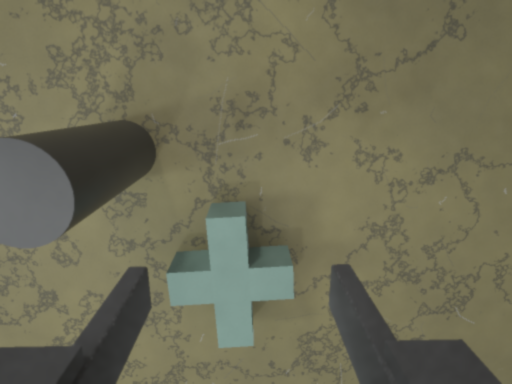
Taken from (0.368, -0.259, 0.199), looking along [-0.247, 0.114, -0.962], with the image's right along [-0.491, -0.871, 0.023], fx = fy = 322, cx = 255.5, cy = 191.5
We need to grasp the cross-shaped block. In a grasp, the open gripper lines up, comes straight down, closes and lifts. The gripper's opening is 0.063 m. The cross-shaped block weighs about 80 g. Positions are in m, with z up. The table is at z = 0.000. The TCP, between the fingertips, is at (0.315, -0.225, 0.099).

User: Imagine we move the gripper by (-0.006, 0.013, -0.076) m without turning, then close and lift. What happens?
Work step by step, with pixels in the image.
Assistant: Open fingertips: (175, 232) and (282, 231)
Their height above the table: 0.023 m
Way in: clear.
The fingers overlap it by 0.006 m from their tips.
Width at the pads: 0.022 m
Once gripped, the pads press on it head-on.
Weight: about 80 g
Center of mass: (232, 274), 0.033 m horizontally from the middle of where it's gripped
The pads can hold that.
Answer: It's held firmly, and lifts cleanly.
